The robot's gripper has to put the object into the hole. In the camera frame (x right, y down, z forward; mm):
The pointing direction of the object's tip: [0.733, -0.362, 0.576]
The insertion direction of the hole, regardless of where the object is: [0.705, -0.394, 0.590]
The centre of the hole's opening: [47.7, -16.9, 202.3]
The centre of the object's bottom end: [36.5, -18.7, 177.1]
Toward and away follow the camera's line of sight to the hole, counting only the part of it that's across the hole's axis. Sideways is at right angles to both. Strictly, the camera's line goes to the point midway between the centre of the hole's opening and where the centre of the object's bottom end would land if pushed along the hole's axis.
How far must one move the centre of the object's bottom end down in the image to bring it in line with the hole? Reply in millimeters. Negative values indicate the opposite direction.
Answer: 6.4
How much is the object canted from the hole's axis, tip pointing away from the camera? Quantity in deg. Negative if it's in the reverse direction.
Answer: -1
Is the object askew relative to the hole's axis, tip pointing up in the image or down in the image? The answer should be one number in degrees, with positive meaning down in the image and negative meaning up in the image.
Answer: 2
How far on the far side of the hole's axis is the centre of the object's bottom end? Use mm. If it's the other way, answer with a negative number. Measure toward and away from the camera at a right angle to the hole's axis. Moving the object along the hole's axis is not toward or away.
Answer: -15.3
